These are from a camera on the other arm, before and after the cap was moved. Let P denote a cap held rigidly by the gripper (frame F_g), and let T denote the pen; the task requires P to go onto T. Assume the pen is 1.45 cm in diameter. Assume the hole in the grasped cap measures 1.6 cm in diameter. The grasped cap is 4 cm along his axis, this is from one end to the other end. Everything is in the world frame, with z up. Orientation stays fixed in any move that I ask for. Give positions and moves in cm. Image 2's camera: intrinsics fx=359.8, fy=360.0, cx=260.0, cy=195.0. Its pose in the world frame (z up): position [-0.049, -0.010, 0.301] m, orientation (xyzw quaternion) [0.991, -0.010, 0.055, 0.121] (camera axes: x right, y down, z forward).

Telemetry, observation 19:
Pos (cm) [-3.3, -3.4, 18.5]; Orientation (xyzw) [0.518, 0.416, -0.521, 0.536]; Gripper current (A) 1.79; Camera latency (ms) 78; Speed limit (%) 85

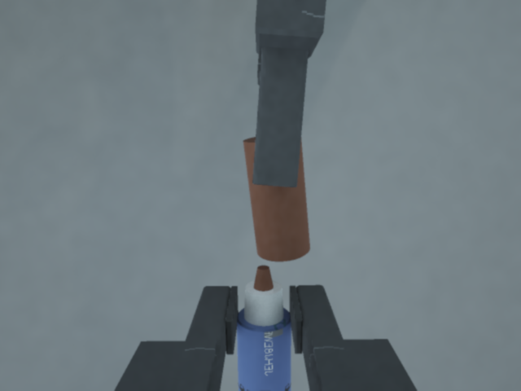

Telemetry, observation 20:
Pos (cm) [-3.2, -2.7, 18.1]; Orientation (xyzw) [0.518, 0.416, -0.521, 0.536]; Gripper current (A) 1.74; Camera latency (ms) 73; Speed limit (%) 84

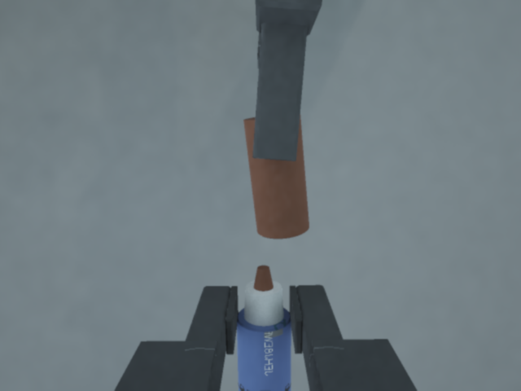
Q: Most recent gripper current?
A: 1.74 A

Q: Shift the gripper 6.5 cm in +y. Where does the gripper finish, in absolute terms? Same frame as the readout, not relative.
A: [-3.2, 3.8, 18.1]

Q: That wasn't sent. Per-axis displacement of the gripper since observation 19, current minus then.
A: [0.1, 0.7, -0.4]
